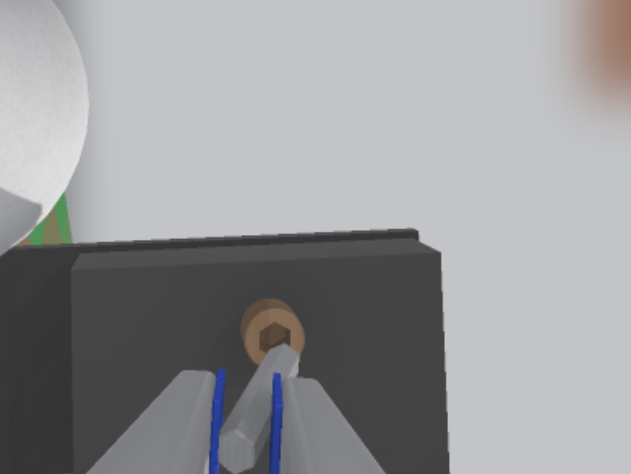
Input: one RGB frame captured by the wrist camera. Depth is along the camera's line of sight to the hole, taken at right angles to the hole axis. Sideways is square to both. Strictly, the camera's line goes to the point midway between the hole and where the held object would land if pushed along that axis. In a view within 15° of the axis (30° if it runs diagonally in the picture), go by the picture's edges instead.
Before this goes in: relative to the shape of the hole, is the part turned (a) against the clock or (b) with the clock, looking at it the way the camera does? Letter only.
b
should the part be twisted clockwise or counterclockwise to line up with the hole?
counterclockwise
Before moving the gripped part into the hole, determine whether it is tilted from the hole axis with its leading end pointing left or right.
right
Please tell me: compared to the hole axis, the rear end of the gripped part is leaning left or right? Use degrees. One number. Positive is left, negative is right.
19
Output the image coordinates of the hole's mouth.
(275, 339)
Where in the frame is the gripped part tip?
(284, 359)
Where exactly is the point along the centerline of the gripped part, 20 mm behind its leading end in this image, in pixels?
(263, 399)
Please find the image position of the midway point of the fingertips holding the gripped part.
(247, 409)
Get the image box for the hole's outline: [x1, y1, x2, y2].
[259, 322, 290, 357]
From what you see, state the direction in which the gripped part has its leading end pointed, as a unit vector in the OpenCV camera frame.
[0.25, 0.01, 0.97]
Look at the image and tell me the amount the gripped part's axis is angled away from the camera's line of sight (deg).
23
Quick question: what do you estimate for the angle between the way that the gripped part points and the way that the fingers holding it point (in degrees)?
13
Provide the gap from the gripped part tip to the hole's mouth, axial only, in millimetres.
12.7
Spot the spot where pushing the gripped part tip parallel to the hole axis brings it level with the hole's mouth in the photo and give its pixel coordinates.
(275, 340)
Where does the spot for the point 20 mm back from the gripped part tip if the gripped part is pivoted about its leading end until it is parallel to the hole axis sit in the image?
(302, 396)
